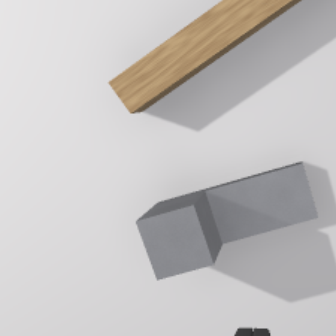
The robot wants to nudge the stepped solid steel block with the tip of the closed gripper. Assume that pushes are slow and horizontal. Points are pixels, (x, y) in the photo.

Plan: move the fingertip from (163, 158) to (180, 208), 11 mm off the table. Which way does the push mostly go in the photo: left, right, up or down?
down

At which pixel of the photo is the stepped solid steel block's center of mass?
(206, 223)

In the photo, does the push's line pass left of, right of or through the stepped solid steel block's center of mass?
Left of it

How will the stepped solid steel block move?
It slides, and turns counterclockwise by about 20° (seen from above).
